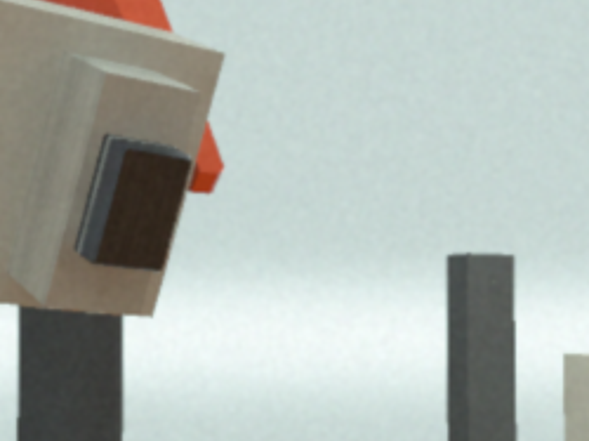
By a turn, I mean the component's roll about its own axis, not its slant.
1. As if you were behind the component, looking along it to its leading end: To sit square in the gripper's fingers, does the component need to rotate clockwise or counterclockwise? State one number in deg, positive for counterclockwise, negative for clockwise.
-4
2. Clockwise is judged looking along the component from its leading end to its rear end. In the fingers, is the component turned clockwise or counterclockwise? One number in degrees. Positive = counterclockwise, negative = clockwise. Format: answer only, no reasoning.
-4
